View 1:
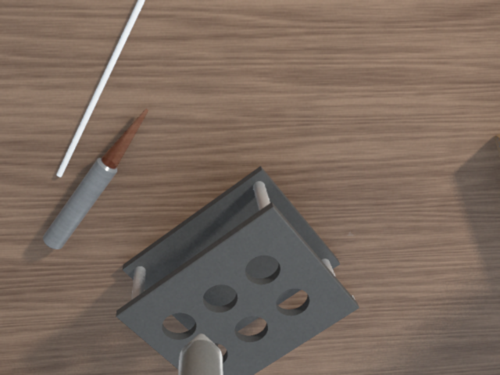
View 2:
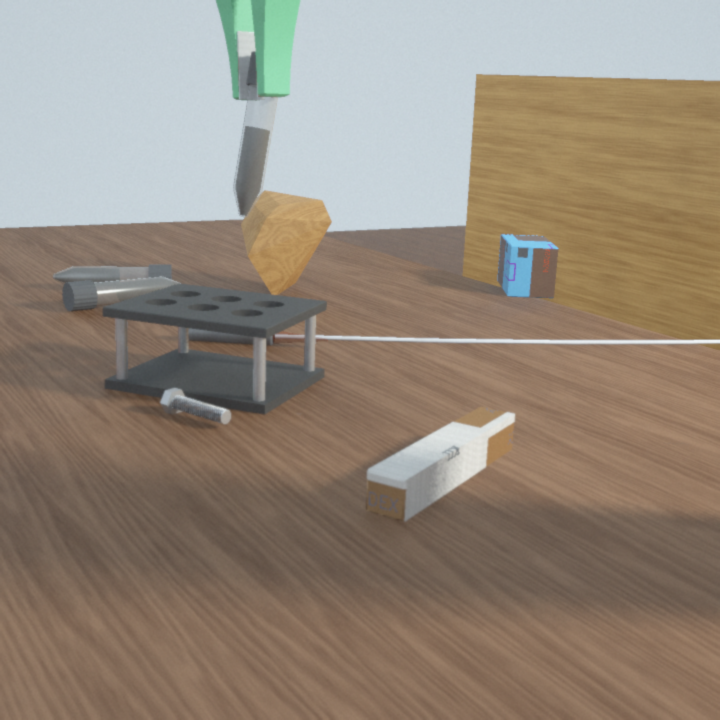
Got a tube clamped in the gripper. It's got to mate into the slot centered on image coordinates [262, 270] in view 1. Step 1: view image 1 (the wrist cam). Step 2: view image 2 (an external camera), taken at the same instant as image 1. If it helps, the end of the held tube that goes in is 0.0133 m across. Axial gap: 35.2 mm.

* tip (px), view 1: (201, 338)
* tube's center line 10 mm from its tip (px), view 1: (200, 355)
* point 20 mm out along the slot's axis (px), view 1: (270, 302)
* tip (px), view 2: (243, 217)
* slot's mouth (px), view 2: (268, 304)
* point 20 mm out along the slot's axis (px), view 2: (269, 259)
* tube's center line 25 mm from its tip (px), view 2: (252, 161)
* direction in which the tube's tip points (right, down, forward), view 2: [-0.18, 0.98, 0.13]
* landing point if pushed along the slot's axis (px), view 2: (242, 293)
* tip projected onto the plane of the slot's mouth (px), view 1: (197, 275)
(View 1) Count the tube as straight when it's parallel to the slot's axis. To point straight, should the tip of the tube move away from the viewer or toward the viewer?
toward
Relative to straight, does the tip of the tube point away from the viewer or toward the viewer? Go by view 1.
away
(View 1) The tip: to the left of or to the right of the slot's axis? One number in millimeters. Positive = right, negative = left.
-25.4
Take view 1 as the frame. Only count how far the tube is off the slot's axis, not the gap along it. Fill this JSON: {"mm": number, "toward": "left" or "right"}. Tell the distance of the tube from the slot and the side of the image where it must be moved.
{"mm": 25.4, "toward": "right"}
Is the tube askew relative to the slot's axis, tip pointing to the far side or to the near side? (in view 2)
near side
